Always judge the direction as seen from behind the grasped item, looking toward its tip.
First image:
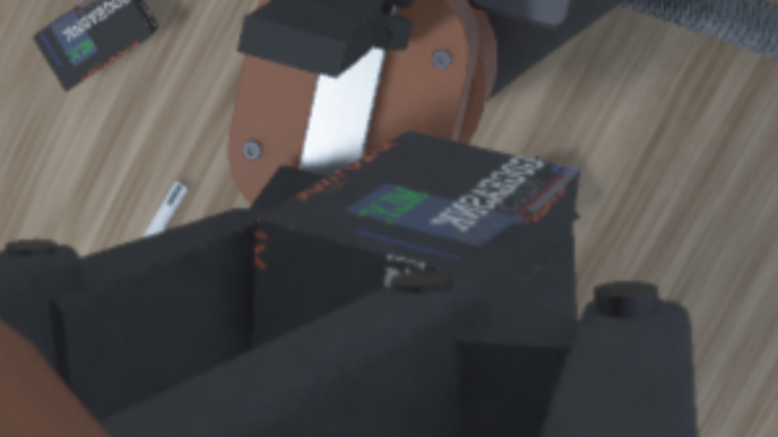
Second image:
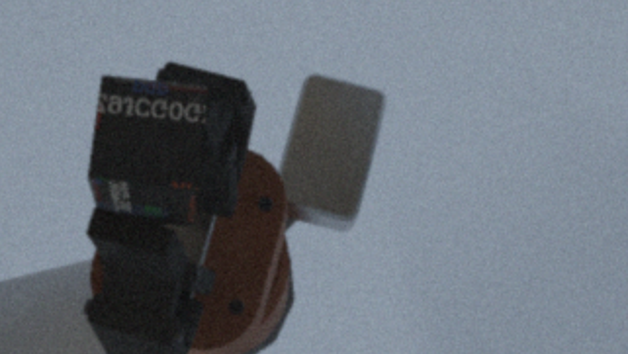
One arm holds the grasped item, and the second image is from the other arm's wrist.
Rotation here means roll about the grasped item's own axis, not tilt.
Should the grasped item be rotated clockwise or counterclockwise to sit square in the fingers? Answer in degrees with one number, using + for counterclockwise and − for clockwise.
11
